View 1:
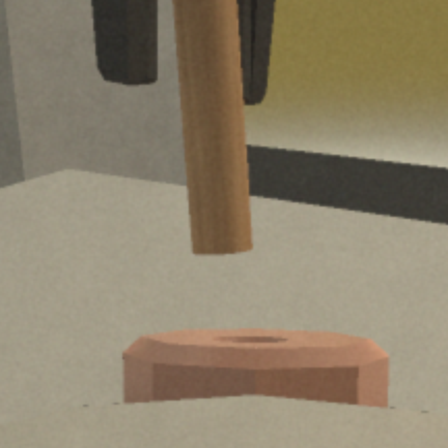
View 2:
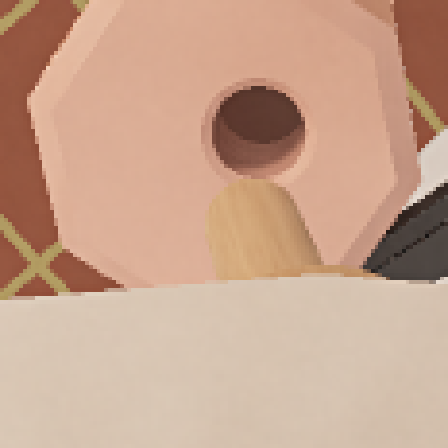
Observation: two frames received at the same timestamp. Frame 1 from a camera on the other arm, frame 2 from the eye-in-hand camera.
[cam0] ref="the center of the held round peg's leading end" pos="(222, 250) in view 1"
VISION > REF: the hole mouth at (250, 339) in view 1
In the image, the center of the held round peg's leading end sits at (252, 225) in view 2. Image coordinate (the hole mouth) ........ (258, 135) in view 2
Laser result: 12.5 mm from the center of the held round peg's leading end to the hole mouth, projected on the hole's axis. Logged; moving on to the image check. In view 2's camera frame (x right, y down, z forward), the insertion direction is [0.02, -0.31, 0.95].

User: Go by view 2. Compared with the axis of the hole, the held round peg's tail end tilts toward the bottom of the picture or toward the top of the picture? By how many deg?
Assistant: 0 deg
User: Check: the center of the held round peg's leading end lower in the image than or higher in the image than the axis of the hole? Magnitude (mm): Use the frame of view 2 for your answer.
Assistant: lower, 5.1 mm
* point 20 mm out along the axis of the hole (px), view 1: (252, 197)
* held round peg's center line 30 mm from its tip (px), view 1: (206, 33)
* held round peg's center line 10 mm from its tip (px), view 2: (265, 258)
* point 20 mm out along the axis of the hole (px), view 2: (251, 192)
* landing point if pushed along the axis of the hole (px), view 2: (256, 187)
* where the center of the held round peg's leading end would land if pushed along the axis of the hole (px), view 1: (221, 337)
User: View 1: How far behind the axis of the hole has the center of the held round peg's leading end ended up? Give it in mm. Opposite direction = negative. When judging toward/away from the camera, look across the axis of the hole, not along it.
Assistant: 3.0
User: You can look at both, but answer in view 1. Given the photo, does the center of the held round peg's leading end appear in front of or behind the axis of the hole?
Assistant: behind
